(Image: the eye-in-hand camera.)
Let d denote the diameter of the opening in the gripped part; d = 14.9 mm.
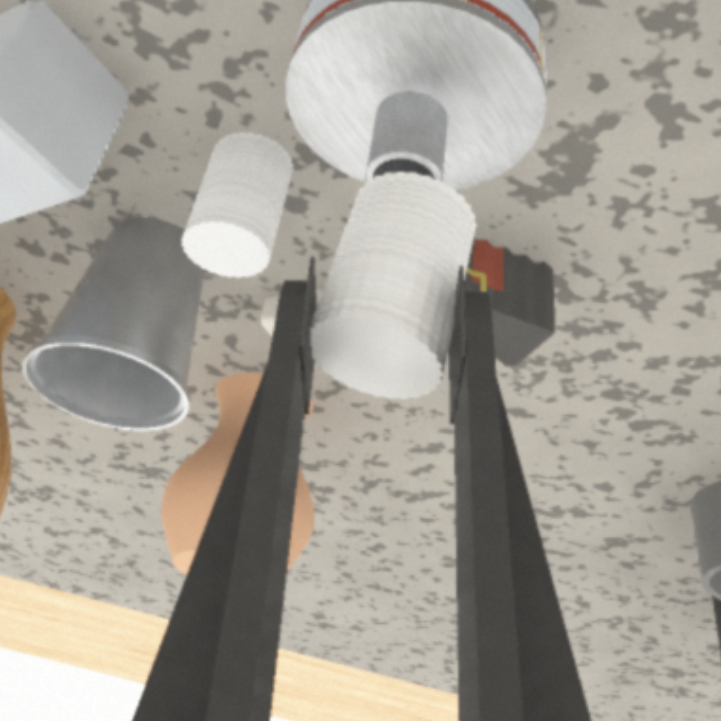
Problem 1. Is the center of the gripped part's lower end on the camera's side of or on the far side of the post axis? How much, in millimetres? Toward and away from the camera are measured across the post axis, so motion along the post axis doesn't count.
Camera's side, 3.7 mm
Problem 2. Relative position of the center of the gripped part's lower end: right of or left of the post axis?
Right
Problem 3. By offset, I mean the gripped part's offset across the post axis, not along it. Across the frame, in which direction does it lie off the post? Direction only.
right
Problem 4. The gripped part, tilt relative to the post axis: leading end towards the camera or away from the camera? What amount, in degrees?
Away, 1°
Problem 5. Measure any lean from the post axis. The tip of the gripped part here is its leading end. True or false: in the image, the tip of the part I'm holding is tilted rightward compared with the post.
True
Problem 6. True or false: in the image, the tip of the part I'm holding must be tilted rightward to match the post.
False
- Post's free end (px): (403, 180)
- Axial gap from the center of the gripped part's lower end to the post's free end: 10.8 mm
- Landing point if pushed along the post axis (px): (420, 168)
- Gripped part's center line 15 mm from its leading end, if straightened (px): (406, 289)
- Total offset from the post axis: 4.5 mm
